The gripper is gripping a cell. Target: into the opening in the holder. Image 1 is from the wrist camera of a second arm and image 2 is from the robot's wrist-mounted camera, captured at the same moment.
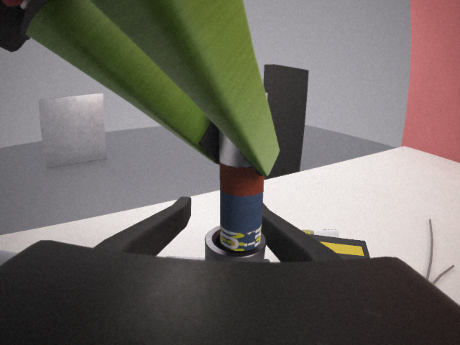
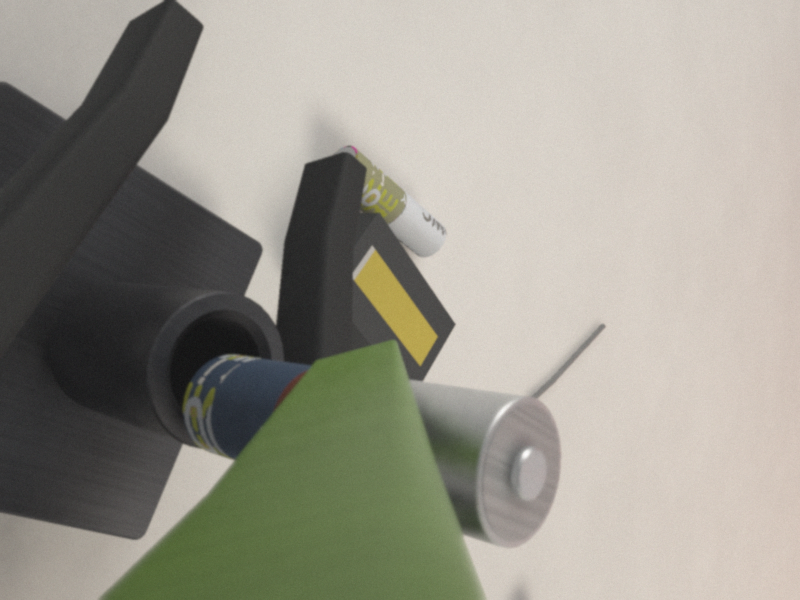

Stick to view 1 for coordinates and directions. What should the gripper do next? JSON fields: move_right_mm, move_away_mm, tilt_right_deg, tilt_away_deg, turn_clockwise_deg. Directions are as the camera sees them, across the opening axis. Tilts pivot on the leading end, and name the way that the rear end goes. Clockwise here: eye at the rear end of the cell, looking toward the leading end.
{"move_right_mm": -2.3, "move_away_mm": 5.4, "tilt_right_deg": 2, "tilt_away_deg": -1, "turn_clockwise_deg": 0}
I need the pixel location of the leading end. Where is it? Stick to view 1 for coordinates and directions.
x=240, y=240
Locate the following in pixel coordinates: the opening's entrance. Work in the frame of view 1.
x=235, y=238
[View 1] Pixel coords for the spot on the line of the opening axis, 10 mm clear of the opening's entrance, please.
x=236, y=220
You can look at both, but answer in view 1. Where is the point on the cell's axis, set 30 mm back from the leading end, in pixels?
x=242, y=178
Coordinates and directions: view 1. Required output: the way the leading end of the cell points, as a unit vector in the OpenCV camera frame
[-0.01, 0.95, 0.31]
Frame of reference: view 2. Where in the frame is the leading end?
x=227, y=404
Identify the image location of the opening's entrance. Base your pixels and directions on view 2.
x=222, y=370
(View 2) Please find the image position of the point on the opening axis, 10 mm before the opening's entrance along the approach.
x=253, y=377
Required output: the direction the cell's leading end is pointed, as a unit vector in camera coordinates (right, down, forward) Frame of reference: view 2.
[-0.72, -0.03, 0.69]
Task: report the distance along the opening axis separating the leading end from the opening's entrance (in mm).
2.8 mm
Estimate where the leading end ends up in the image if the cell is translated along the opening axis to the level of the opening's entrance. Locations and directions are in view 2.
x=218, y=401
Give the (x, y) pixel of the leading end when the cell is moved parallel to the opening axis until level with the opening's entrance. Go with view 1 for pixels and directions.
x=239, y=245
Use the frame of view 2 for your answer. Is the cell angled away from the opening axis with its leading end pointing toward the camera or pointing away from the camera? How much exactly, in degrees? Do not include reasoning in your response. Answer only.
away, 1 degree
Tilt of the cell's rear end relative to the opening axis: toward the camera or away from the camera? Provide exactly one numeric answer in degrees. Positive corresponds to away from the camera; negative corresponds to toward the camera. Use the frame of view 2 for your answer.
-1
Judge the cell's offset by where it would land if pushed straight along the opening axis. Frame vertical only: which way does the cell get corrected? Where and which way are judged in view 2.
Toward the top
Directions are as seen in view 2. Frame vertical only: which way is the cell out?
Toward the bottom
